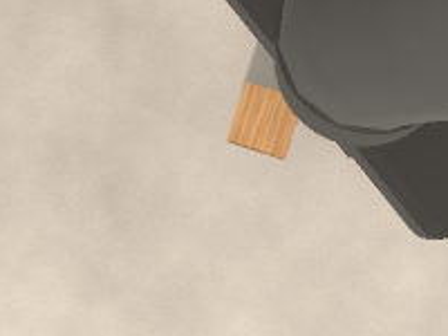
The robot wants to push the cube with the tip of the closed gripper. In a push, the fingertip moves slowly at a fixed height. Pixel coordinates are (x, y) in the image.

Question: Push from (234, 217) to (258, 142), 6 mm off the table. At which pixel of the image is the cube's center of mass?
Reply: (265, 121)

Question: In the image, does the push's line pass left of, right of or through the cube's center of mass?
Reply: Through it

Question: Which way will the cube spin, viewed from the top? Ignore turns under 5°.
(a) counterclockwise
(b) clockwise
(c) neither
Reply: c
